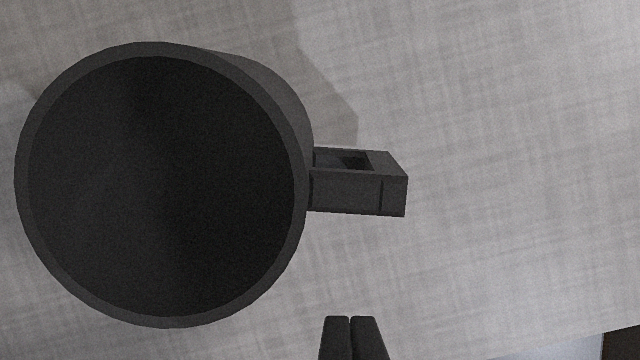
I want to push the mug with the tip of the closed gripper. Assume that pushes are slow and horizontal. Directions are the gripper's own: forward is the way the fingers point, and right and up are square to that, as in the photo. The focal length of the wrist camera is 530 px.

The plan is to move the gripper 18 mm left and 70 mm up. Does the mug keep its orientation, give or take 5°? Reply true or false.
false

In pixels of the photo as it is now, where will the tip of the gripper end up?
(286, 112)

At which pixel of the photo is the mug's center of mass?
(220, 163)

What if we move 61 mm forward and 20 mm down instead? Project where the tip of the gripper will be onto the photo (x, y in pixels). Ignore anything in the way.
(342, 318)
